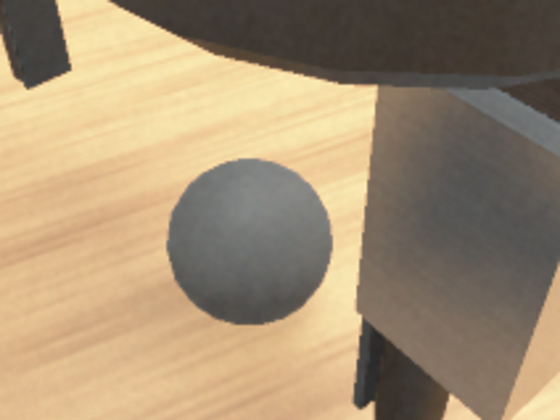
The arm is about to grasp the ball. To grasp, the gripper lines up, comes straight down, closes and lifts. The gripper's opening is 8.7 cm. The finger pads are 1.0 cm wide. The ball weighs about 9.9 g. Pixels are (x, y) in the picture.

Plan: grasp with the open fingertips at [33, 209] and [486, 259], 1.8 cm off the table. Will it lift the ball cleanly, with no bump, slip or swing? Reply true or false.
true
